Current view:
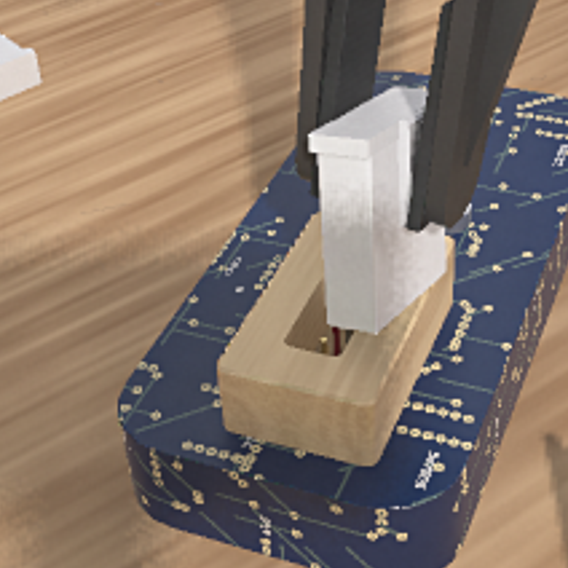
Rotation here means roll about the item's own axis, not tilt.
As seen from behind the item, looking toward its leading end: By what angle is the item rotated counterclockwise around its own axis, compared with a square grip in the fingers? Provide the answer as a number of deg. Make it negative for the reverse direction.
-2
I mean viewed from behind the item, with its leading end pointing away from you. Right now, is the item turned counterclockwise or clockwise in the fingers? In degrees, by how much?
2° clockwise
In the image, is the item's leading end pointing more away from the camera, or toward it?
away
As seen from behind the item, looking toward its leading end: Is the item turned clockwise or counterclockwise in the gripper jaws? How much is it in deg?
2° clockwise
